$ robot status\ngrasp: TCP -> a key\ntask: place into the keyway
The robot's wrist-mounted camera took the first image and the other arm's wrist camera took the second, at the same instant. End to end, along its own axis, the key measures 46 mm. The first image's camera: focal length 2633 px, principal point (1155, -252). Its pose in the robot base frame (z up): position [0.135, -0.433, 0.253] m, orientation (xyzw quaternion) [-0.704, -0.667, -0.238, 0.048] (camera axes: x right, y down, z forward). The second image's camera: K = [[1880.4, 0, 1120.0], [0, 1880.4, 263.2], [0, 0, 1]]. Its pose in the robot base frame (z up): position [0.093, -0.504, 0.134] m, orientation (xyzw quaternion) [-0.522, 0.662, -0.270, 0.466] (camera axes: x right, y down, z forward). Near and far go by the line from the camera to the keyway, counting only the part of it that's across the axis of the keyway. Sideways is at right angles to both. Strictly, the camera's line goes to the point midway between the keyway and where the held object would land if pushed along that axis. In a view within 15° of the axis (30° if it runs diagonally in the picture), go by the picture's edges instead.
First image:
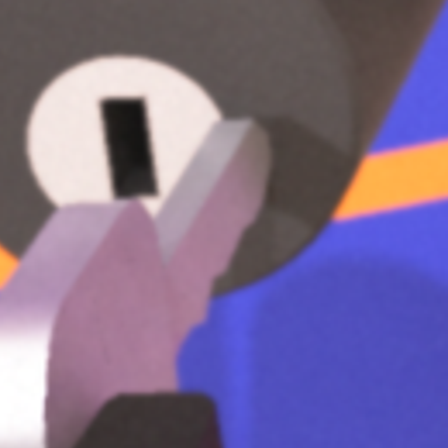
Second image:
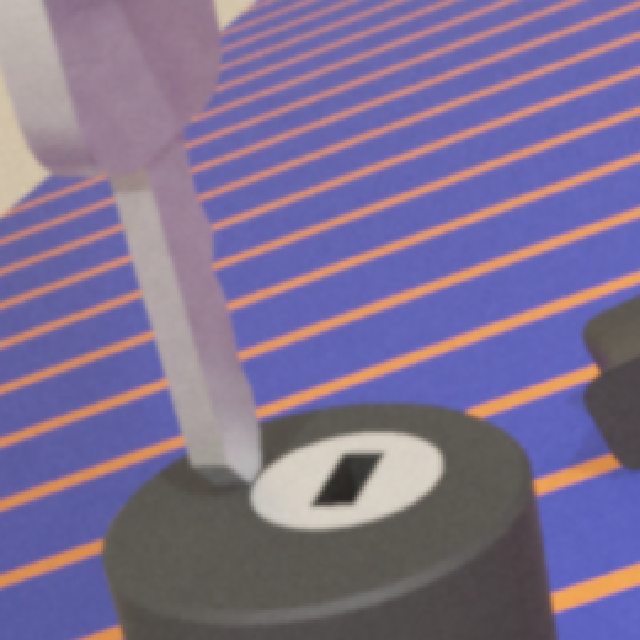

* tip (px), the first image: (250, 148)
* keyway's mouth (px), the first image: (129, 147)
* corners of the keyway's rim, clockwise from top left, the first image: (97, 97), (146, 95), (160, 197), (112, 199)
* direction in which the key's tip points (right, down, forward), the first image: [-0.09, -0.26, 0.96]
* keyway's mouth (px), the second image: (348, 479)
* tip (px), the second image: (238, 476)
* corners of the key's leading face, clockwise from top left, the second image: (226, 469), (261, 468), (250, 483), (215, 484)
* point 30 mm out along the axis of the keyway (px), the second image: (266, 74)
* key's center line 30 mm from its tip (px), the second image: (128, 74)
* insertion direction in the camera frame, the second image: [0.00, 0.90, 0.43]
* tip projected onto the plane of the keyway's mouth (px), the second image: (239, 478)
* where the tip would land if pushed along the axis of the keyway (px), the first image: (251, 147)
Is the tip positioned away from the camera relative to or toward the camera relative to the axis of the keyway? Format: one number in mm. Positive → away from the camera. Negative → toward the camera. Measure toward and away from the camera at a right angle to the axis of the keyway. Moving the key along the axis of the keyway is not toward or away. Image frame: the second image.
3.5
